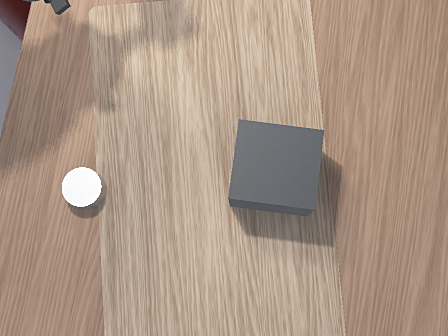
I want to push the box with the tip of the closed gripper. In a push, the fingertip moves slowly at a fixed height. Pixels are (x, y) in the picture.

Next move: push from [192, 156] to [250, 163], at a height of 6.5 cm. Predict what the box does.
It slides along with almost no turn.

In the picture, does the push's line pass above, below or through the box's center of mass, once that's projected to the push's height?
Through it

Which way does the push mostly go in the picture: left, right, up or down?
right
